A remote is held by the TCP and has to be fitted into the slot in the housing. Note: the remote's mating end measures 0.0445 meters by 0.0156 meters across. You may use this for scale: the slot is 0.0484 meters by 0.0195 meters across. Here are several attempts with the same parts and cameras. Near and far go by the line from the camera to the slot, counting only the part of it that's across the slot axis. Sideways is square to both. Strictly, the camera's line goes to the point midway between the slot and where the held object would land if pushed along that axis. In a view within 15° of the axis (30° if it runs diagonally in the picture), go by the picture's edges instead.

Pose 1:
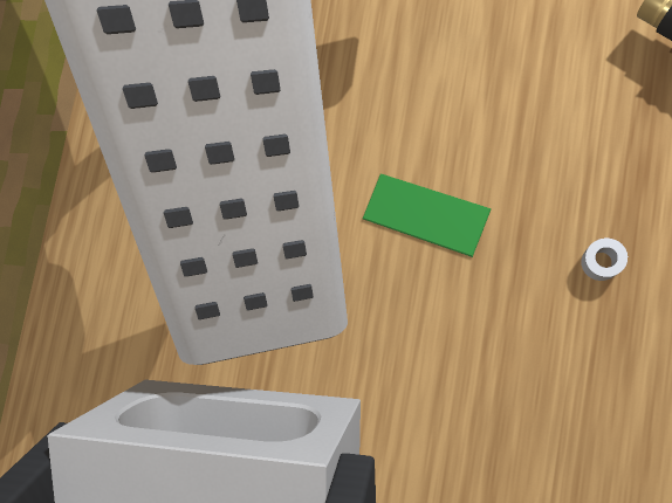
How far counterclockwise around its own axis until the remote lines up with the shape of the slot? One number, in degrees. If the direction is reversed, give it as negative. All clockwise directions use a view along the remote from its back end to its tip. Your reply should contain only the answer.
-24
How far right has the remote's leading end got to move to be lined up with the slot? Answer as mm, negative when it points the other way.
-12.1
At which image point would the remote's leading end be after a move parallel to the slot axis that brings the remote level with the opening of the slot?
x=267, y=390

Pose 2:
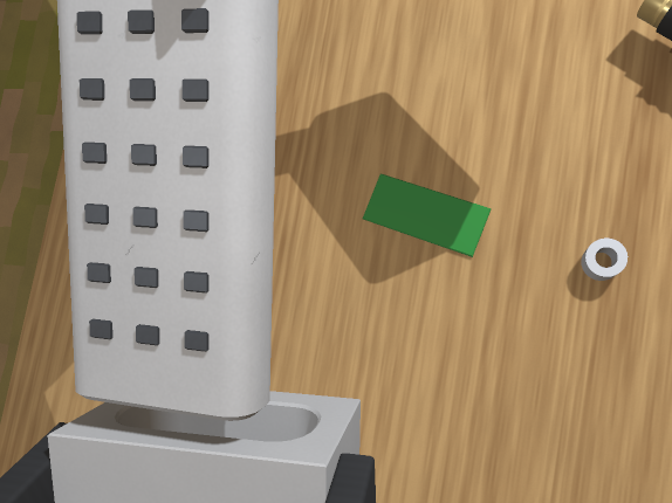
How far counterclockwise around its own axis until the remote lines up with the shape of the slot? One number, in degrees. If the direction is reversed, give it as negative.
3
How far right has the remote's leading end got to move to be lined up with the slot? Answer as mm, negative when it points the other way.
10.0
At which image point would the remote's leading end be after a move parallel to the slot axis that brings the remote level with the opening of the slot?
x=174, y=427

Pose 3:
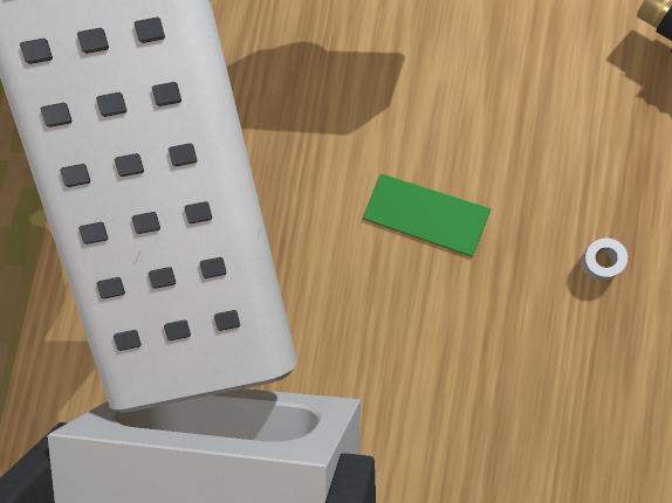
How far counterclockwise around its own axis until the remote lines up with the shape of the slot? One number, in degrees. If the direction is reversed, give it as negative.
-13
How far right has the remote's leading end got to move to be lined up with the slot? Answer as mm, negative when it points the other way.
2.4
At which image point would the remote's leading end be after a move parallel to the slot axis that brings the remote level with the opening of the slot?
x=208, y=412

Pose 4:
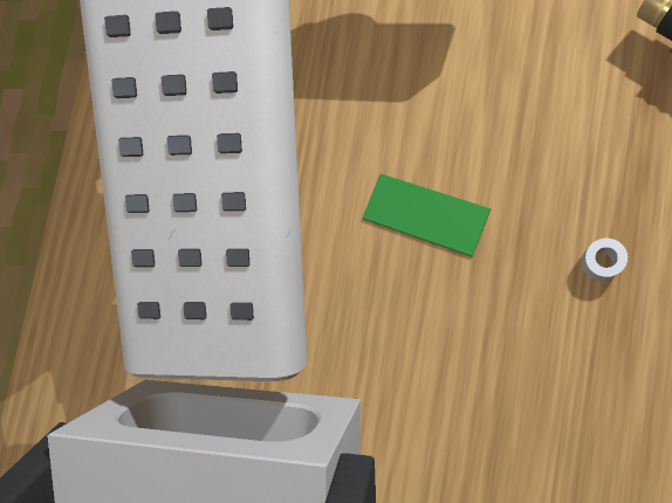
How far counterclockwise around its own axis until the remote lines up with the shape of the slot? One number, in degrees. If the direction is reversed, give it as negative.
-2
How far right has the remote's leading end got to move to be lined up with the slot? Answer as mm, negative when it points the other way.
0.1
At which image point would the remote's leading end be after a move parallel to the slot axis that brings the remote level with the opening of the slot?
x=218, y=408

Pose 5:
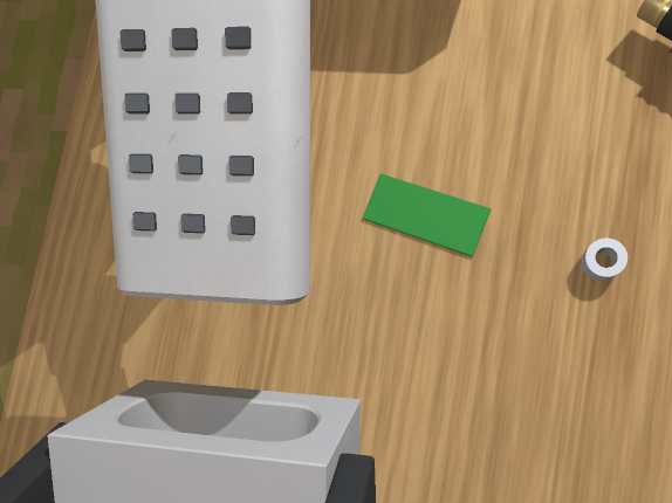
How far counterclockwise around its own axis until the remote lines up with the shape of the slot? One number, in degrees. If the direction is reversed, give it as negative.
0
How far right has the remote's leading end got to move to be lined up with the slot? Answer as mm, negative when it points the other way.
0.0
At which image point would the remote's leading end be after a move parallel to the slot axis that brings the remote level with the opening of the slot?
x=219, y=414

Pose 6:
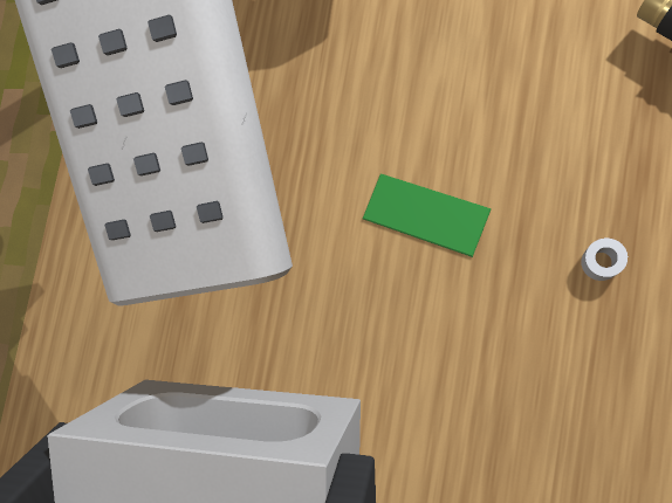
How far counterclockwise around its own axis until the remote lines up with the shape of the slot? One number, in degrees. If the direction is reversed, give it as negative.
0
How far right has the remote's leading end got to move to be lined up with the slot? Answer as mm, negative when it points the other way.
2.7
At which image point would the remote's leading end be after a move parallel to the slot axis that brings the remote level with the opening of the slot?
x=207, y=410
